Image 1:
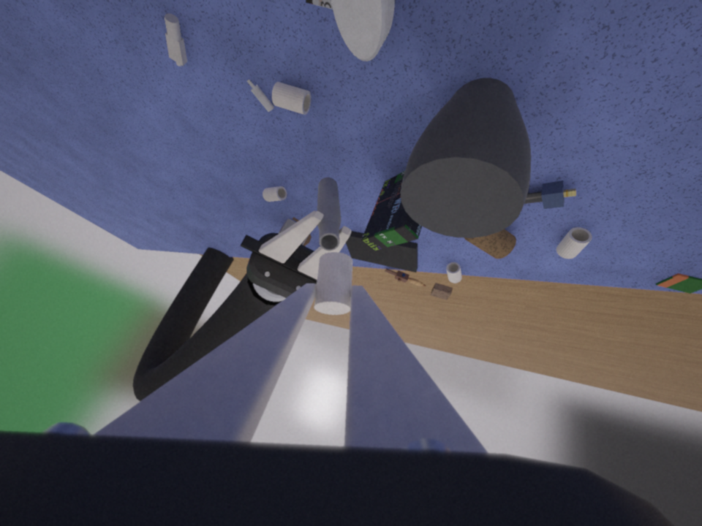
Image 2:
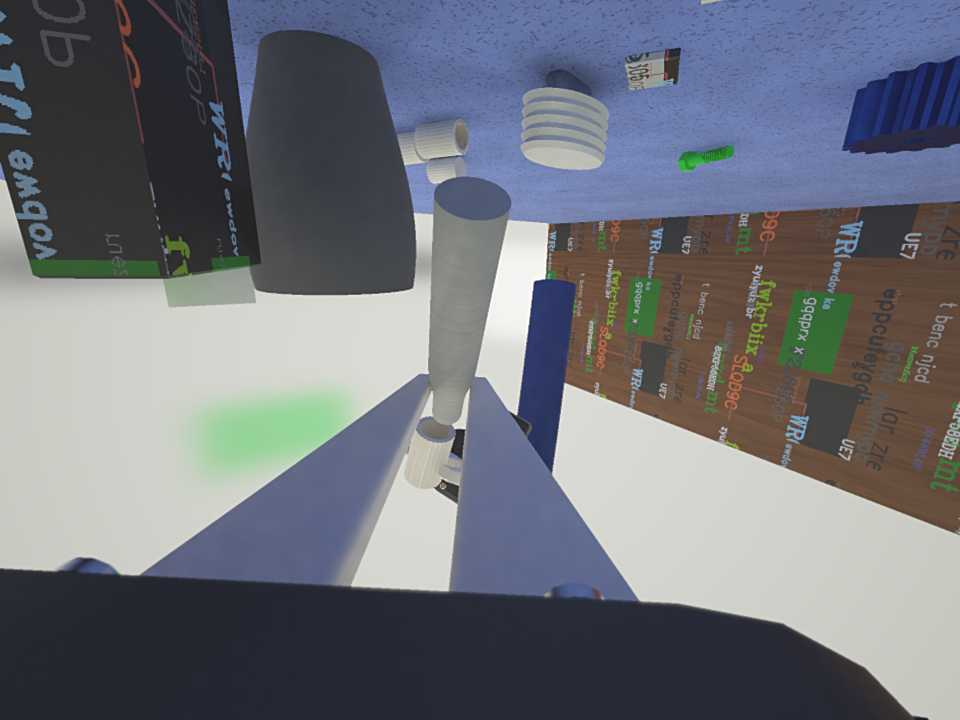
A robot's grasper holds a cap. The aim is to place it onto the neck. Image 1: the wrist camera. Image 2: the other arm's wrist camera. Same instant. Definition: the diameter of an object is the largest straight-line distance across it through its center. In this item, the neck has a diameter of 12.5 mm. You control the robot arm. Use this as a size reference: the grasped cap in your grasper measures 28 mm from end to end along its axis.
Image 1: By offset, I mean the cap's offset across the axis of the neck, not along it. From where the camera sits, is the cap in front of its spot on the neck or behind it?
behind
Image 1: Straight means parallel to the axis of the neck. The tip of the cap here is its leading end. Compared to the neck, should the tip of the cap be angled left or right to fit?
Left.
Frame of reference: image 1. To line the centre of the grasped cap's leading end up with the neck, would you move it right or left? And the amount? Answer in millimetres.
Left, 3.4 mm
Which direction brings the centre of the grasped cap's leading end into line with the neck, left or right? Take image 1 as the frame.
Left
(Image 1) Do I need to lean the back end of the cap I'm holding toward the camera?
Yes.
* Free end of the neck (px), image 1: [329, 242]
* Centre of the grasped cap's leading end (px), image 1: [336, 260]
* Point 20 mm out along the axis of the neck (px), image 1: [329, 261]
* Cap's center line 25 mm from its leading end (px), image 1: [332, 302]
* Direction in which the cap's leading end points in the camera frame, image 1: [0.04, -0.87, 0.49]
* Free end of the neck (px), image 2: [447, 411]
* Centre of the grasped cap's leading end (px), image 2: [435, 429]
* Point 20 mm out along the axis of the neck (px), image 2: [444, 432]
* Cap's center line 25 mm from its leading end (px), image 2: [424, 469]
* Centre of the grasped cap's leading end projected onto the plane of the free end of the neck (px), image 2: [437, 411]
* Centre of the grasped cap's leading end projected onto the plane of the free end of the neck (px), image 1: [335, 245]
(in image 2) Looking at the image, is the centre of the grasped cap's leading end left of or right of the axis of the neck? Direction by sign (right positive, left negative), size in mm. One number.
-4.2
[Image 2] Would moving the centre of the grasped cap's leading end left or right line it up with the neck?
Right
